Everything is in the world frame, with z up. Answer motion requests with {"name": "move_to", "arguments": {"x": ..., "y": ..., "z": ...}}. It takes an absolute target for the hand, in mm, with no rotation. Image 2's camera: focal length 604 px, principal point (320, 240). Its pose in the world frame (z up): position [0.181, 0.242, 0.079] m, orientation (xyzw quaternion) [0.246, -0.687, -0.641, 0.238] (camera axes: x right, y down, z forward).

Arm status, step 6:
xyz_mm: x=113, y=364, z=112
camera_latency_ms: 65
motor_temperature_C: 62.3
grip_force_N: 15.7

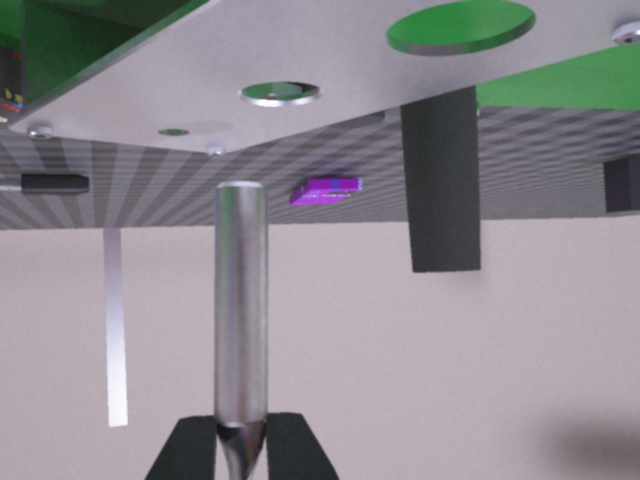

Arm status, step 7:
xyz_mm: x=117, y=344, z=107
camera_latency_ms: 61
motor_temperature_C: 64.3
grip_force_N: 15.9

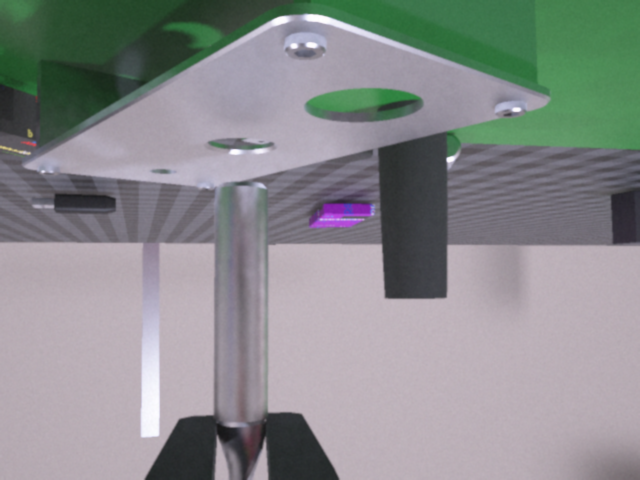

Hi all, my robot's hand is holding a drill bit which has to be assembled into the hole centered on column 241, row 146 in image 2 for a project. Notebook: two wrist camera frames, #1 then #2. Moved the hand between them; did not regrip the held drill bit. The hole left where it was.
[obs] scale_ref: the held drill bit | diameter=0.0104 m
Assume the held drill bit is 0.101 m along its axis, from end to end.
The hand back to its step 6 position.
{"name": "move_to", "arguments": {"x": 113, "y": 364, "z": 112}}
